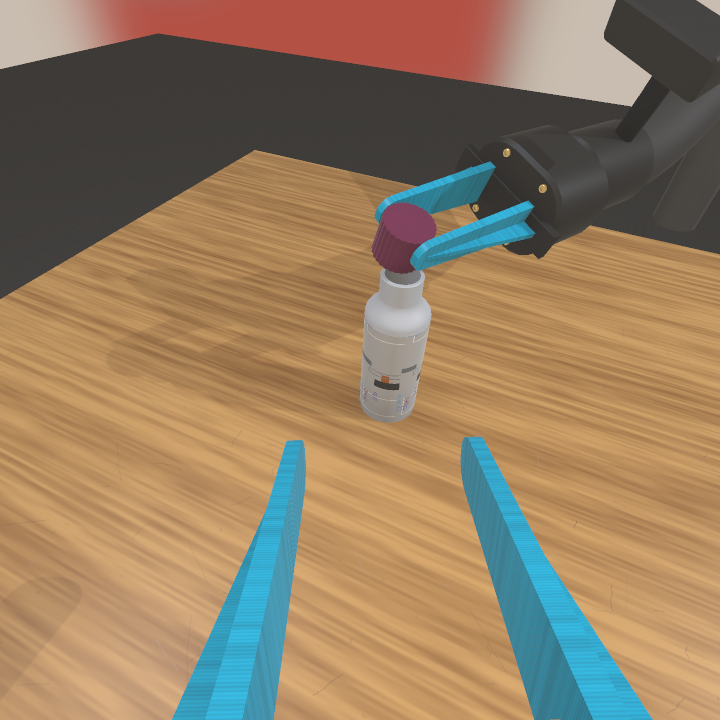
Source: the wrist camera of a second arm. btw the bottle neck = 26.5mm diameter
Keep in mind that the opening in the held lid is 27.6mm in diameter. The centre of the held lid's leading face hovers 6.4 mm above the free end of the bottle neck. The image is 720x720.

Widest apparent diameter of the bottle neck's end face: 43 px
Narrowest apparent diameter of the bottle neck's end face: 24 px
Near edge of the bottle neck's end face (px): (401, 286)
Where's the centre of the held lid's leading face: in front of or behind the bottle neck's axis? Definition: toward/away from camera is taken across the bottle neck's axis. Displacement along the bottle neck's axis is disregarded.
Behind
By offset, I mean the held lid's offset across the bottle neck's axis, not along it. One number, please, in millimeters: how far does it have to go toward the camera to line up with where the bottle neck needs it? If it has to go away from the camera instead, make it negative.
+12.0 mm
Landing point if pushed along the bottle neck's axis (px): (396, 262)
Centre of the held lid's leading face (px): (397, 253)
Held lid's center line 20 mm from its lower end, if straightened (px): (400, 222)
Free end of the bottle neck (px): (402, 274)
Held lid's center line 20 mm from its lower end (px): (407, 229)
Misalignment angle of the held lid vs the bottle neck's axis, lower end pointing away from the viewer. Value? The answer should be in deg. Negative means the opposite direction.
13
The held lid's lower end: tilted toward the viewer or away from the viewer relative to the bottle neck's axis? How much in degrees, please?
Away, 13 degrees
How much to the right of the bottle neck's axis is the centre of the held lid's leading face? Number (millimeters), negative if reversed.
-4.9
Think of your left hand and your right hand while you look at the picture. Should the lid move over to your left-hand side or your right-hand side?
It should move over to the right-hand side.
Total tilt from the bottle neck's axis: 18 degrees
